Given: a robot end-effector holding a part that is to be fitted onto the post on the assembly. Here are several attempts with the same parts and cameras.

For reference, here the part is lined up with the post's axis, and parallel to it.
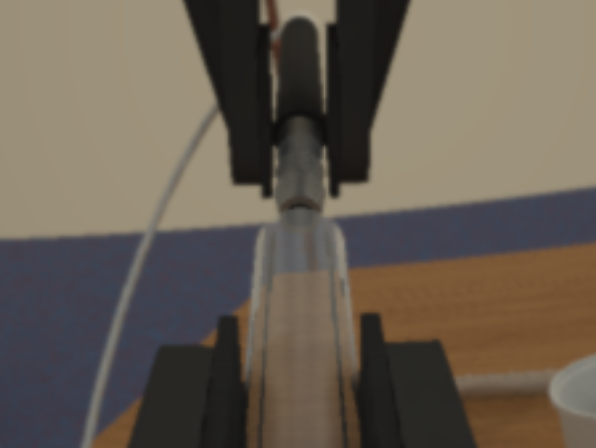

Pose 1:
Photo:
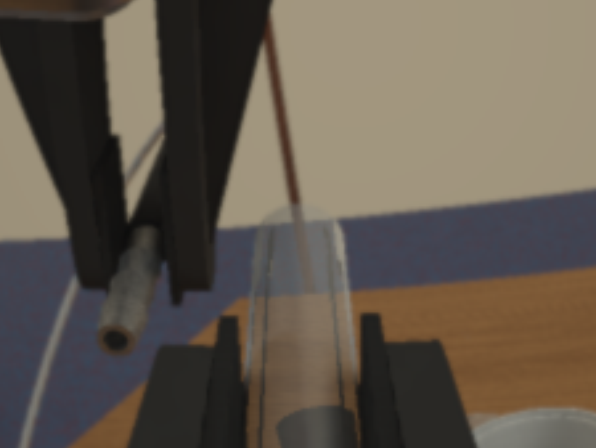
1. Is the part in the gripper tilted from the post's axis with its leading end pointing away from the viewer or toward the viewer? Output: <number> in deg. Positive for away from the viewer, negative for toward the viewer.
-1.2
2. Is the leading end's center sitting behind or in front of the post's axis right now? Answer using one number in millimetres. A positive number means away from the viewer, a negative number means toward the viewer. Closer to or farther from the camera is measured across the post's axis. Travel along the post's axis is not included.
-23.0
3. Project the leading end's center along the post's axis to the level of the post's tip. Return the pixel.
[299, 218]

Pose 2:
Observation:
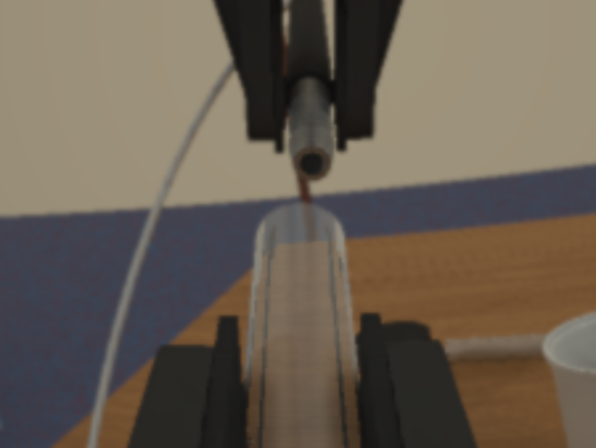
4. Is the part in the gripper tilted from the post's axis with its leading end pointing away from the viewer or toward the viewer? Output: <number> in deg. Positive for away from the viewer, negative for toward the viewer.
0.0
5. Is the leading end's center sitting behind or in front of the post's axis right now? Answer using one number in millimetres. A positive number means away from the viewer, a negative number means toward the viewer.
0.5
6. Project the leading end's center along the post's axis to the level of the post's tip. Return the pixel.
[299, 167]

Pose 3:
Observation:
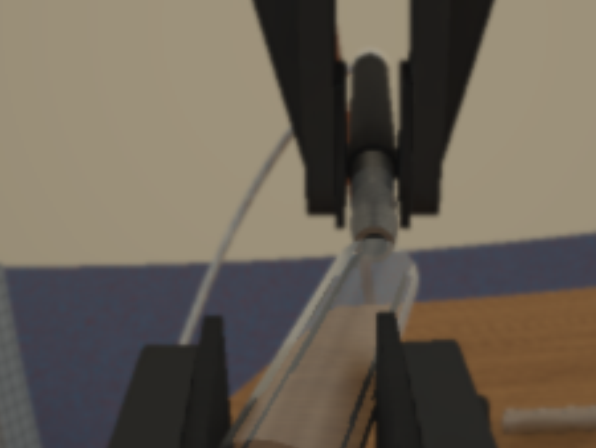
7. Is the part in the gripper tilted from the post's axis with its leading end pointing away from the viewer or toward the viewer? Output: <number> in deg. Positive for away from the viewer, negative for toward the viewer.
6.0
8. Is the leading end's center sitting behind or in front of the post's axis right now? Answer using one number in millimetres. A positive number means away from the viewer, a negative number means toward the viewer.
-1.4
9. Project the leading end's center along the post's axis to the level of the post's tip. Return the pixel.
[374, 235]

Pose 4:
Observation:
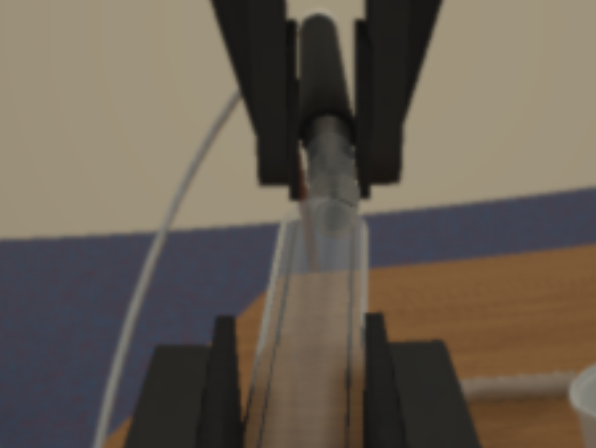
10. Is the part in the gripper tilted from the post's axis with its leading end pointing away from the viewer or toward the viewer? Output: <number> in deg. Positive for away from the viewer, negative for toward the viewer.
-2.9
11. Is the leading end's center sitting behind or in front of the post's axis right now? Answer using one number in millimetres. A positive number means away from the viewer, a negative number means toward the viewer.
-0.1
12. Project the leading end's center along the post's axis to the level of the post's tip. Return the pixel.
[322, 218]

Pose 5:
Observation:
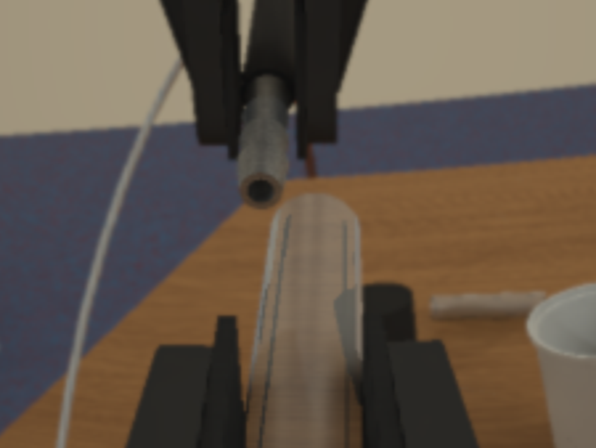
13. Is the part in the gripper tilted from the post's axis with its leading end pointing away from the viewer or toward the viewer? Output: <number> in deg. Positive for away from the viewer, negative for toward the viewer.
2.7
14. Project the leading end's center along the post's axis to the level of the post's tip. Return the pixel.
[314, 191]

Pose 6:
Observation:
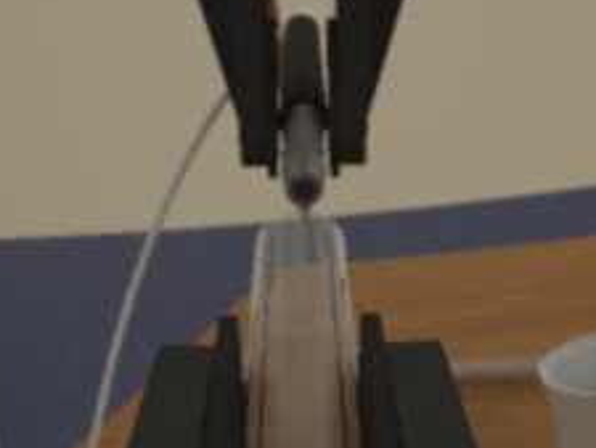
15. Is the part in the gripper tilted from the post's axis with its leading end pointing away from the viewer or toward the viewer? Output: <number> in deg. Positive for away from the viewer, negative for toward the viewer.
0.0
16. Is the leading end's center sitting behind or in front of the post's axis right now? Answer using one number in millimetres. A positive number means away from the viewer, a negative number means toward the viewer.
-2.1
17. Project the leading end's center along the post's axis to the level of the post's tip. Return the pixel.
[299, 175]

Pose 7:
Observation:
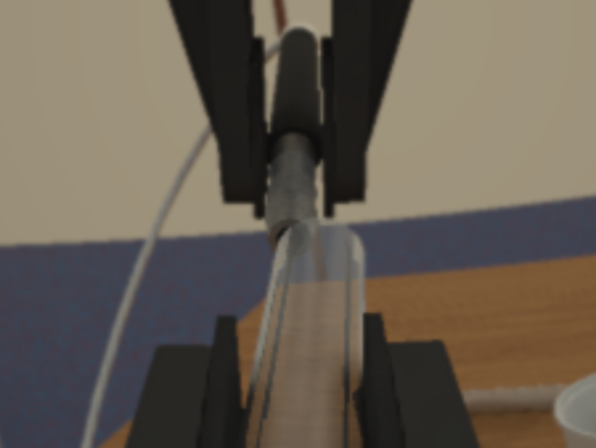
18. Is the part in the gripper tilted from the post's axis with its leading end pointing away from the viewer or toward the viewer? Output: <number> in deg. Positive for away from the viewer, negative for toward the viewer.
2.1
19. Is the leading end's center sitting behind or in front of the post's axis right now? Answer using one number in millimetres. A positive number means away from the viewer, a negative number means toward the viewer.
0.6
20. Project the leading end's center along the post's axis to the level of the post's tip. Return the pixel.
[319, 243]
